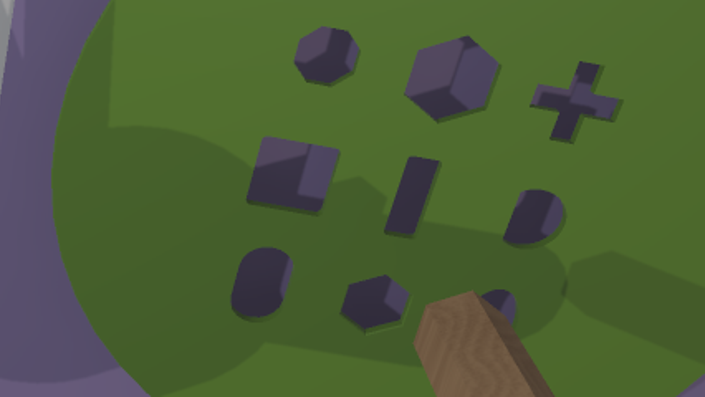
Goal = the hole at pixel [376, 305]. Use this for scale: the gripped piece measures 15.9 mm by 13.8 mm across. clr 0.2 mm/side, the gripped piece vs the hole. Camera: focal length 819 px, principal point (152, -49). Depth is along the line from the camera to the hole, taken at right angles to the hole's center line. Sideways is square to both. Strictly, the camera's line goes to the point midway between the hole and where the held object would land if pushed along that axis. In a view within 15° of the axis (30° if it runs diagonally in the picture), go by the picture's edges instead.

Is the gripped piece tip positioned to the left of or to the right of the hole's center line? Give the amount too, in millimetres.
13 mm right
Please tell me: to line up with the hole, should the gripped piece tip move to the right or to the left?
Left
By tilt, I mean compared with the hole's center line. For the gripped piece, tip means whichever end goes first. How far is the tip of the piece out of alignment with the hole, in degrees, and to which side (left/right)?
3 degrees, left
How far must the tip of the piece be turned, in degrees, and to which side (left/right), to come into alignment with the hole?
3 degrees, right
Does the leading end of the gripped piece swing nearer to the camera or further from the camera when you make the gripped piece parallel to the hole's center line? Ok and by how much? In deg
0 deg
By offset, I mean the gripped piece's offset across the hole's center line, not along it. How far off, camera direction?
25 mm too close to the camera.
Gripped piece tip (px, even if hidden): (456, 325)
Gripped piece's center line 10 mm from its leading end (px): (481, 372)
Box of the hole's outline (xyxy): [341, 276, 411, 333]
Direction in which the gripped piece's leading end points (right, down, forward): [-0.03, -0.29, 0.96]
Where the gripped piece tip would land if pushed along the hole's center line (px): (397, 195)
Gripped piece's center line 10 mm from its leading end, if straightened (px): (478, 372)
